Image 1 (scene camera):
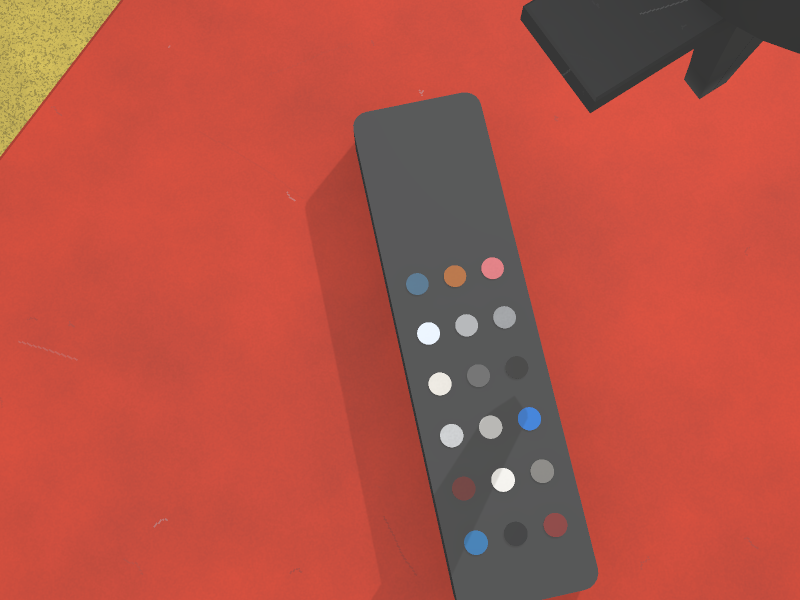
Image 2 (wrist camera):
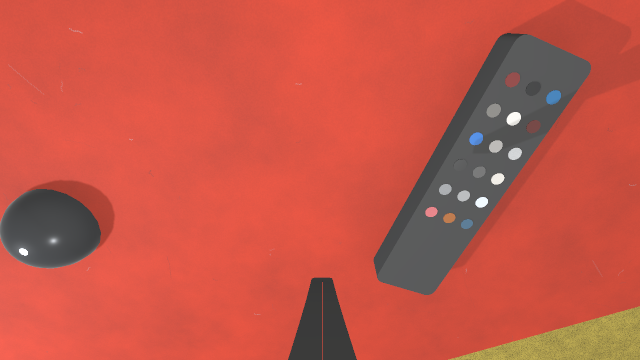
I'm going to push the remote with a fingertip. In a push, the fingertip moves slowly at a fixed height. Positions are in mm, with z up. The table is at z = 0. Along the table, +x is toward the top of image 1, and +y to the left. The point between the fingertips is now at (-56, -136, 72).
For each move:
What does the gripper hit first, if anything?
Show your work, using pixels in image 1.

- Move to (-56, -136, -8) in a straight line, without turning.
Path of the gripper's tip: (703, 82) to (637, 183)
Height above the table: 72 mm to -8 mm
After 72 mm, a finger hits the table at (629, 174).
Answer: The table
